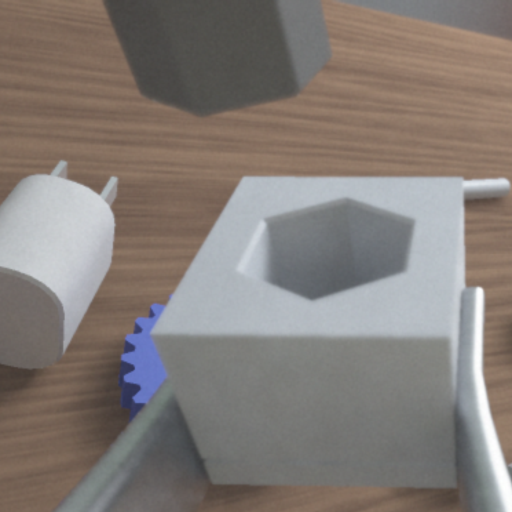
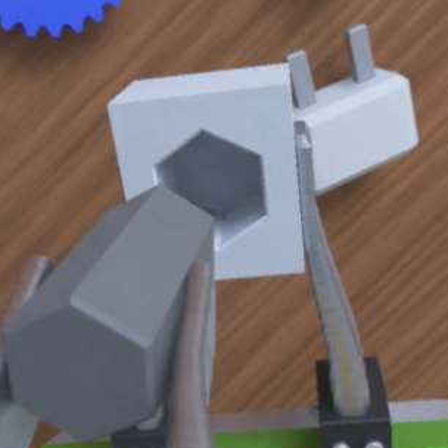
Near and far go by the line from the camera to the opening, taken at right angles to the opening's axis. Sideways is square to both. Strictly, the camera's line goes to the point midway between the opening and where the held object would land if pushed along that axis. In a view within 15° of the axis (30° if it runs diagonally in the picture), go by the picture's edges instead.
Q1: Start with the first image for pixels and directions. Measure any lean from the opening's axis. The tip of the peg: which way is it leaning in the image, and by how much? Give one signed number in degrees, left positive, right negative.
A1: -4.3°
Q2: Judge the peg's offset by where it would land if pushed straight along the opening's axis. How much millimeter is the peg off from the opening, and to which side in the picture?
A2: 6.4 mm to the left
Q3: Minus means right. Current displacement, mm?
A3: 6.4 mm
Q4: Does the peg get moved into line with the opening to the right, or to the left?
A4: right
